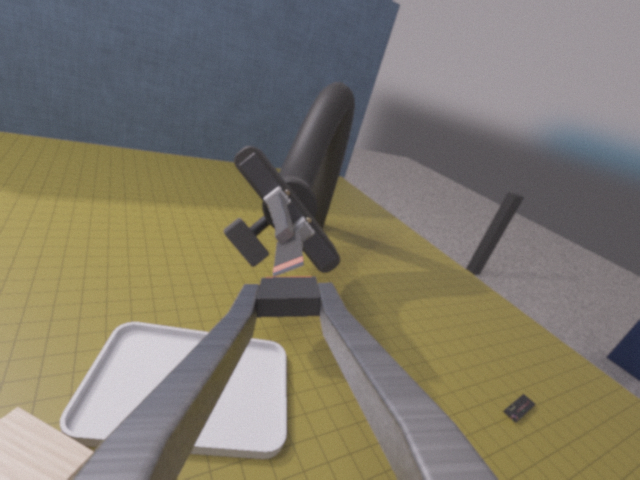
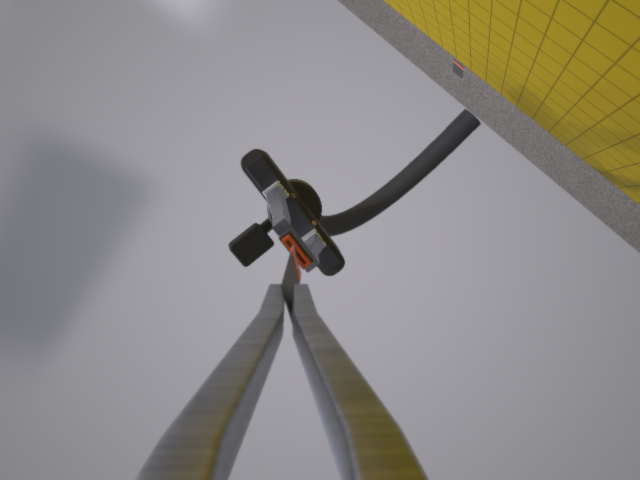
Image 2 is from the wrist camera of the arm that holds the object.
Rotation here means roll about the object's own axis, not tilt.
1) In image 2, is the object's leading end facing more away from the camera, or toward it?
away

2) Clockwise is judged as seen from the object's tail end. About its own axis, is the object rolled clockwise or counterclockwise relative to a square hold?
counterclockwise

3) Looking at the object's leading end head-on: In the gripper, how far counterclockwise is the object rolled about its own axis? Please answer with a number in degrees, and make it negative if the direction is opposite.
-15

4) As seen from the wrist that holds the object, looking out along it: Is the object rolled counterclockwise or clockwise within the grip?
counterclockwise

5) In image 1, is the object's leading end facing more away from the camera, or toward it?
toward
